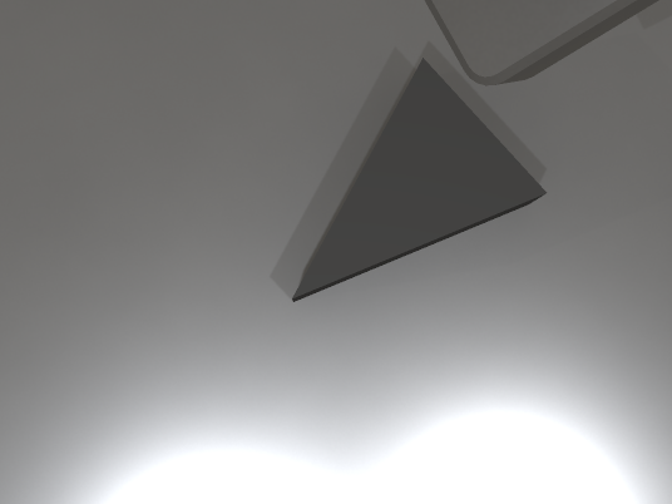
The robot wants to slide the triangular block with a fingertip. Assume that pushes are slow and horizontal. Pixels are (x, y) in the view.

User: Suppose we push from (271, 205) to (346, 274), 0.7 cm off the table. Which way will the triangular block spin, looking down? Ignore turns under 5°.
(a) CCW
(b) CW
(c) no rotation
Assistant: a
